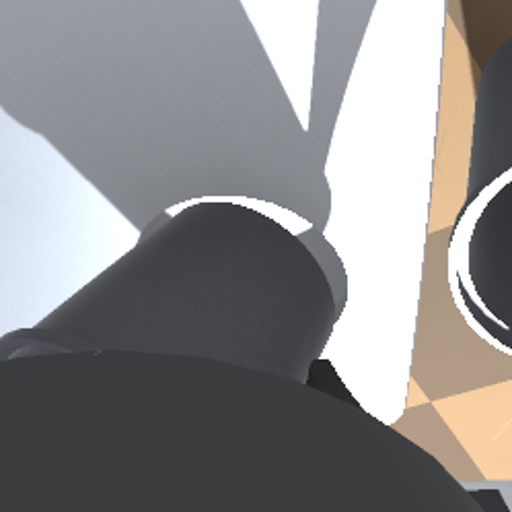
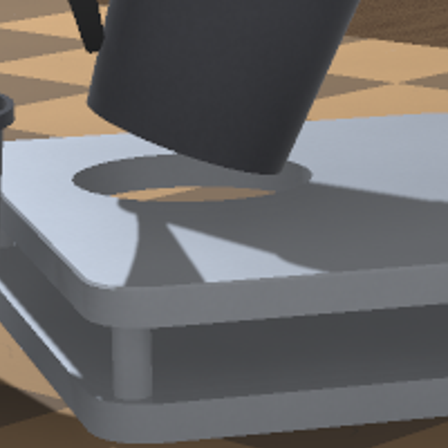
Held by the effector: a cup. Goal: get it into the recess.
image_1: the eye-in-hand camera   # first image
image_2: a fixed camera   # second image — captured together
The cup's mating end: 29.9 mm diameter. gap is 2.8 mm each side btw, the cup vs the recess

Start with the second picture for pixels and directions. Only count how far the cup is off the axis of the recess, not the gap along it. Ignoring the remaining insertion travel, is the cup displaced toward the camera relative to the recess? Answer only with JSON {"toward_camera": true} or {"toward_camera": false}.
{"toward_camera": true}
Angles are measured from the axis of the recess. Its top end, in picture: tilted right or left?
right
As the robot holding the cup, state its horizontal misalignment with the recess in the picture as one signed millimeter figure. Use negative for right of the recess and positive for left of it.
+1.0 mm
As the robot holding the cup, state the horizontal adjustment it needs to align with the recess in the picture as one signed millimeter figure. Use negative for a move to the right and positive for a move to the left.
-1.0 mm
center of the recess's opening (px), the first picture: (239, 281)
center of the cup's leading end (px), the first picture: (245, 286)
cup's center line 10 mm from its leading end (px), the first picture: (210, 326)
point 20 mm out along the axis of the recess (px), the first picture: (216, 377)
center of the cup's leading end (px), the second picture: (184, 135)
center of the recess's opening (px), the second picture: (192, 176)
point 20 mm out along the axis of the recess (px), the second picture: (188, 39)
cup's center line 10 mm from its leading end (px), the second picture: (207, 69)
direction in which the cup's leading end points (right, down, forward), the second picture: [-0.33, 0.89, 0.32]
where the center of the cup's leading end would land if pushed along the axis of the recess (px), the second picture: (186, 185)
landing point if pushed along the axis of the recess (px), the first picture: (252, 253)
